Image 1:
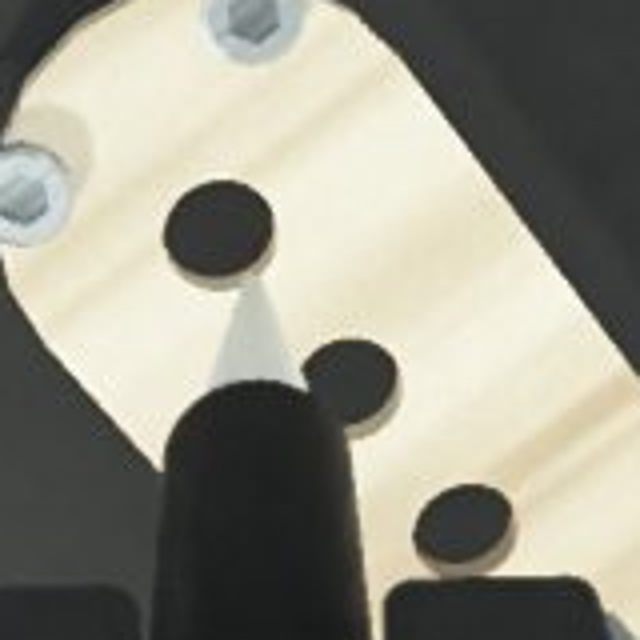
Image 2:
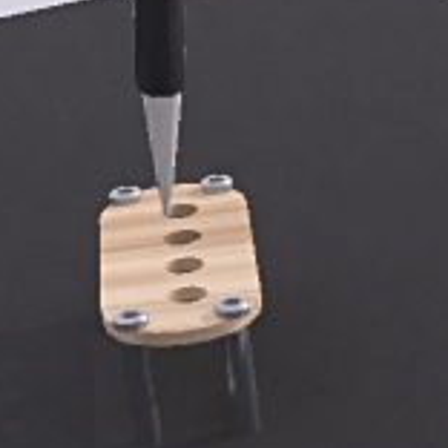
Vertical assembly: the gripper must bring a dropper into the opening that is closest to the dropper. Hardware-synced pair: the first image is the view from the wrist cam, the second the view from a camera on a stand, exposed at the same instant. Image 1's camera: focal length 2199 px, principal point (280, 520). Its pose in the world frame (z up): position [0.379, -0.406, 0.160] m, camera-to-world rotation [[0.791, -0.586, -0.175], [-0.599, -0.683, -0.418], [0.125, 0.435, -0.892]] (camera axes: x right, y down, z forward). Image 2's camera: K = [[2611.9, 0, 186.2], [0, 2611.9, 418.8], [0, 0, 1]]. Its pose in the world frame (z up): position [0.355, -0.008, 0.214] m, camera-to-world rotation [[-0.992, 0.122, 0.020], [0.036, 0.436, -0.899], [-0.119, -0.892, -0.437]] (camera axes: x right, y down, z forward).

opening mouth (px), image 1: (221, 236)
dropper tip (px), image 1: (253, 287)
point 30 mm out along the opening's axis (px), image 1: (278, 417)
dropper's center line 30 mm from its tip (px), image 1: (258, 515)
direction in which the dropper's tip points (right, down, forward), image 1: [-0.02, -0.44, 0.90]
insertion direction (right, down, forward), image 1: [-0.13, -0.44, 0.89]
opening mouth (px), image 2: (187, 294)
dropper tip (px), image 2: (166, 213)
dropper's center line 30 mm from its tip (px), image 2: (160, 57)
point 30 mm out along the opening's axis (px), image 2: (167, 142)
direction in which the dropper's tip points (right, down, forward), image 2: [0.03, 0.87, 0.49]
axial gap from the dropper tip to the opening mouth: 17.3 mm
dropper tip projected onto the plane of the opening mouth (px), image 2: (177, 300)
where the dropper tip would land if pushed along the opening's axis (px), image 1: (222, 195)
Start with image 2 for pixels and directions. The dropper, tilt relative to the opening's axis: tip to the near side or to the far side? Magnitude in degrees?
far side, 4°
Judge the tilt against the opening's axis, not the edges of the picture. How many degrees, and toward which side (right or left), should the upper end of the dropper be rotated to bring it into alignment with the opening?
5° to the left
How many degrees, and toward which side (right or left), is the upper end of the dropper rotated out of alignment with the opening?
5° to the right
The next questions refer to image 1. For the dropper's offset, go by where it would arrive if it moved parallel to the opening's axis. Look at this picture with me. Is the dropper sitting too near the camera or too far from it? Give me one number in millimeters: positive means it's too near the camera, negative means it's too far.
+2.6 mm
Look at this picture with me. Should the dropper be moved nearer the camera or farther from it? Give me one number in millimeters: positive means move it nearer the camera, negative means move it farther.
-2.6 mm
